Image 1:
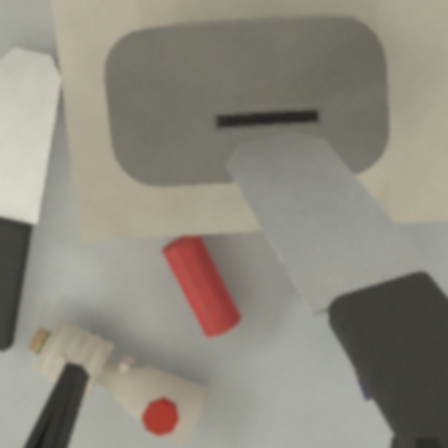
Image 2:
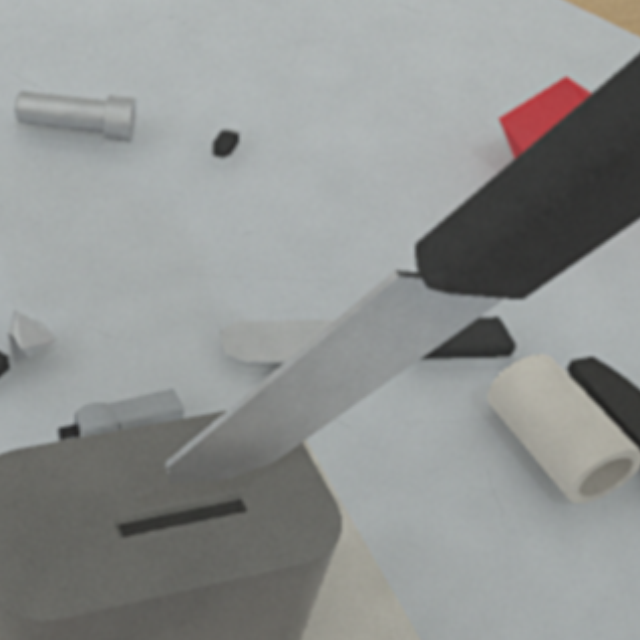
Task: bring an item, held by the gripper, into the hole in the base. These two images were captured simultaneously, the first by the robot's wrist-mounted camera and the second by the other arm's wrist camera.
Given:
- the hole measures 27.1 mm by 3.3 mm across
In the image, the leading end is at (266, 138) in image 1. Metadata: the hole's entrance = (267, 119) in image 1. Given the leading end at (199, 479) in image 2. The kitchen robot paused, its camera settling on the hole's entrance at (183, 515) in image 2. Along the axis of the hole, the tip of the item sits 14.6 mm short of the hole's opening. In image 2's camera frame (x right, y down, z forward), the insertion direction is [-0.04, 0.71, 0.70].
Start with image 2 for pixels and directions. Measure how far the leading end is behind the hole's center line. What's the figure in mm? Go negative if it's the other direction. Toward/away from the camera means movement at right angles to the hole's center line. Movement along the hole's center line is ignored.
-2.1
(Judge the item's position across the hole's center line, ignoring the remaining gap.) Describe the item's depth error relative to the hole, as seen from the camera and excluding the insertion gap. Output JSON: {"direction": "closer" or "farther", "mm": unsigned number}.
{"direction": "closer", "mm": 2.1}
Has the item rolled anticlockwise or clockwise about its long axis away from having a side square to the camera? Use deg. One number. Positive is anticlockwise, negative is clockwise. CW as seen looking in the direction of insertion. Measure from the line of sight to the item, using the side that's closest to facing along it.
-26
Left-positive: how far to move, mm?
1.9 mm
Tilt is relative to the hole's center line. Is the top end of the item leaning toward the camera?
Yes
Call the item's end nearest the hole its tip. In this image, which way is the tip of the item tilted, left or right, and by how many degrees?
Left, 27 degrees
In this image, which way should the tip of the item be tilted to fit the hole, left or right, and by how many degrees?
Right, 27 degrees
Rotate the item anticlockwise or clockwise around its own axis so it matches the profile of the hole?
Clockwise
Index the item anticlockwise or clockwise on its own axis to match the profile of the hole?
Clockwise
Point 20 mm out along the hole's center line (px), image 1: (260, 131)
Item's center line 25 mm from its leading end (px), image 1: (299, 186)
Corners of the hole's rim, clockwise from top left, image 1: (215, 116), (317, 110), (318, 122), (216, 128)
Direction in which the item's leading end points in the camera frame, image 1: [-0.37, -0.44, 0.82]
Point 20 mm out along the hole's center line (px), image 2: (193, 451)
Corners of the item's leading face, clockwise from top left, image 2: (169, 480), (227, 476), (227, 479), (170, 482)
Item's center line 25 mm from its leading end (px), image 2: (276, 420)
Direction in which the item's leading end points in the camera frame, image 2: [-0.45, 0.48, 0.75]
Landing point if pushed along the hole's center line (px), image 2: (191, 525)
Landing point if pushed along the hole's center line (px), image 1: (270, 129)
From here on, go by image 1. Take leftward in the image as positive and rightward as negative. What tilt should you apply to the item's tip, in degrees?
-22°
